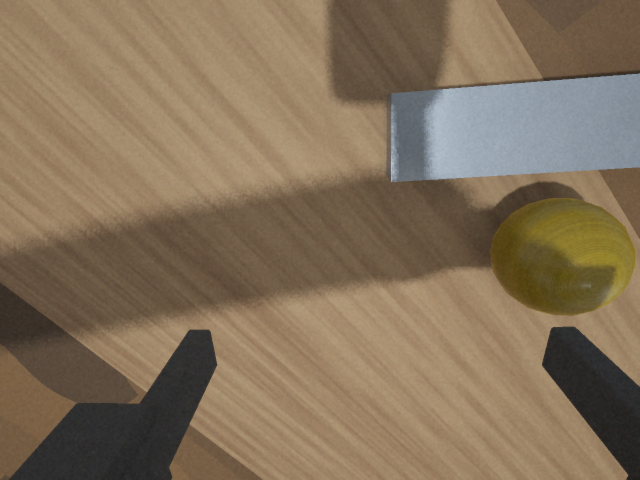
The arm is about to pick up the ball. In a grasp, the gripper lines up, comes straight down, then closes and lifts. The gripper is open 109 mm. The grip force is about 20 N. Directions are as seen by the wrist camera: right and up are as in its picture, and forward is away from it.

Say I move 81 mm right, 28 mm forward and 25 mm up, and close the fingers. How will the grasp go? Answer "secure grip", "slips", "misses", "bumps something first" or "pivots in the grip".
secure grip

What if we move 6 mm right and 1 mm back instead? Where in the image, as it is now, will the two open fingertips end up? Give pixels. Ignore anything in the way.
(229, 348) and (565, 347)

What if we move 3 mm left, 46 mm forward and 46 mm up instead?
(238, 221) and (470, 214)
